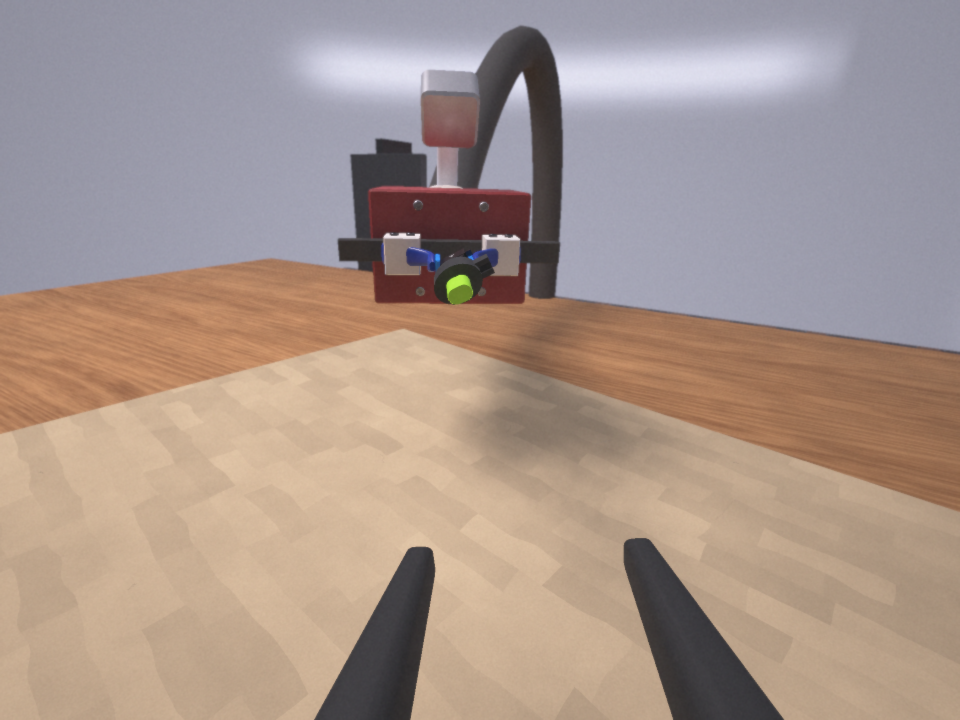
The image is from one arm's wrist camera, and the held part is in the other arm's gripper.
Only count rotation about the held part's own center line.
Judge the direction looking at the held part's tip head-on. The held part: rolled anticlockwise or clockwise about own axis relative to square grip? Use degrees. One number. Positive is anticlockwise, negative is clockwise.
27

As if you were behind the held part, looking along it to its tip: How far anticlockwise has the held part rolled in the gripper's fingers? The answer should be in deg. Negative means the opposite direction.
-27

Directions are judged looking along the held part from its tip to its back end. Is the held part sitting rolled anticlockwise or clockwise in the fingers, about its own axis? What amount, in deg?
Anticlockwise, 27°

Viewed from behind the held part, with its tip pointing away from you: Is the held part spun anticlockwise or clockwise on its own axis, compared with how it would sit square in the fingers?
Clockwise

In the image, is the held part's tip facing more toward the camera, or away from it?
Toward
